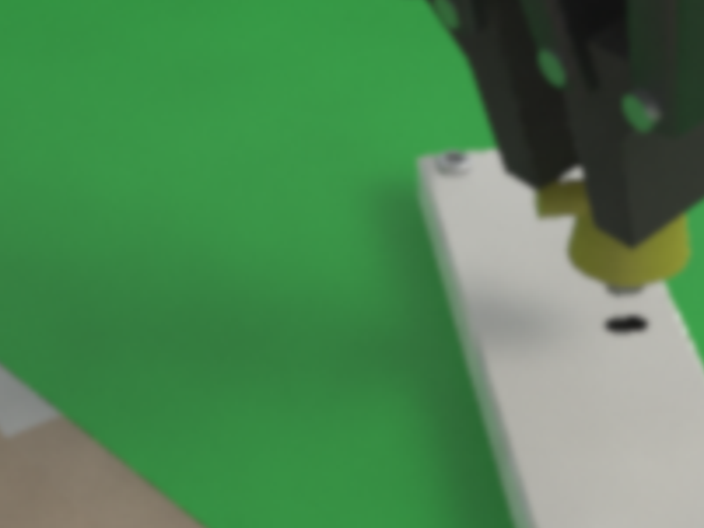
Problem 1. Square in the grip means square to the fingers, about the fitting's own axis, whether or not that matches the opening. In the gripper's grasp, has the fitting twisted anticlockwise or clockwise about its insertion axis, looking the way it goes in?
Clockwise

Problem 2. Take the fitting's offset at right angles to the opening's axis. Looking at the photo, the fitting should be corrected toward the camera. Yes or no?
No
